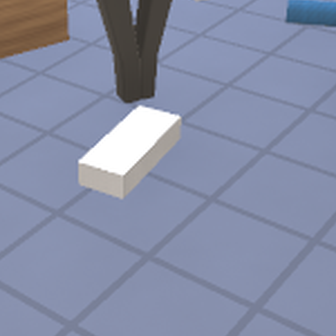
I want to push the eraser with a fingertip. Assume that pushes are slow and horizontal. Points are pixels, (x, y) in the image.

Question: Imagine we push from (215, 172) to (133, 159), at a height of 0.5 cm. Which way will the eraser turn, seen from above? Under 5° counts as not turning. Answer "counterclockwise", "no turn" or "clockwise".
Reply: clockwise
